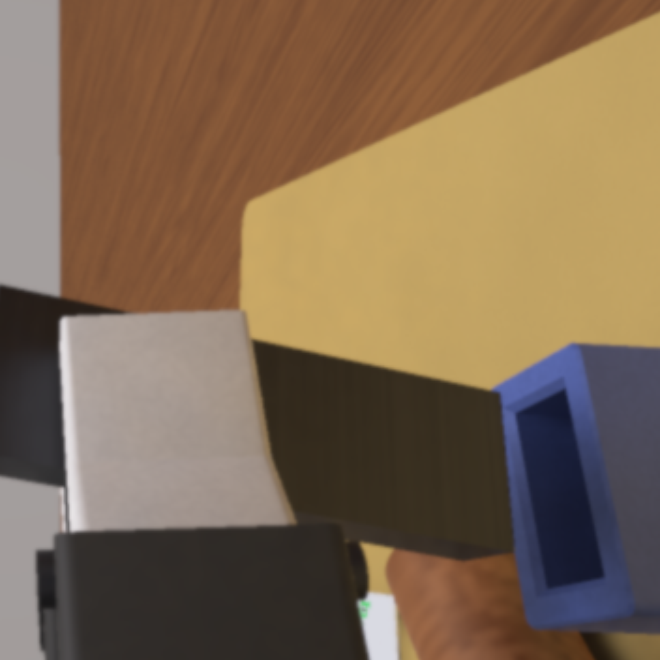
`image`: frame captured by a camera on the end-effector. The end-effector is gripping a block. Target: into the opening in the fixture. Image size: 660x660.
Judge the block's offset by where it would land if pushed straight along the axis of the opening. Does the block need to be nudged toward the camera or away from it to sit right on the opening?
Away from it

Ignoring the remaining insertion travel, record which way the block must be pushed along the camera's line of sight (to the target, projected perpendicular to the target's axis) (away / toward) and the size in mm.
Away, 2.6 mm

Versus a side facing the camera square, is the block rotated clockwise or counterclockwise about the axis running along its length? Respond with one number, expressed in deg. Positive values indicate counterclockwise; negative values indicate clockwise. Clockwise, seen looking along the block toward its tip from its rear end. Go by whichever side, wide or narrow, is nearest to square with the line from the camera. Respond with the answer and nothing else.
18.5

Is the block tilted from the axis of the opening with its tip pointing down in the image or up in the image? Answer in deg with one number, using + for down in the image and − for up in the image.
7.5

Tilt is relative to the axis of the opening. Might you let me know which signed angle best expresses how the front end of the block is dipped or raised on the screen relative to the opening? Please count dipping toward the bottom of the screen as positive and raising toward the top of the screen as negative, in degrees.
+7.5°

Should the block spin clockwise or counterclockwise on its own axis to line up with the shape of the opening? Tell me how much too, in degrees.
0.0 deg

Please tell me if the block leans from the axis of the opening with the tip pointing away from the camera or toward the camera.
away

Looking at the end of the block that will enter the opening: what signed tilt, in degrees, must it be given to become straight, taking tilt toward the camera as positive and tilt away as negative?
9.2°

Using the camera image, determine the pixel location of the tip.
[485, 477]

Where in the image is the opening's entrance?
[549, 488]

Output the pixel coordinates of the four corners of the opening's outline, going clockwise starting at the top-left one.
[507, 413], [560, 385], [599, 576], [539, 589]

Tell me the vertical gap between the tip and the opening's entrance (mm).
9.3 mm

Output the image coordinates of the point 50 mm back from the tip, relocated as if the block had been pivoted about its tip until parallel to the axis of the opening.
[66, 457]

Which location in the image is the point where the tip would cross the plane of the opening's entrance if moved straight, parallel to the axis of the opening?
[562, 481]
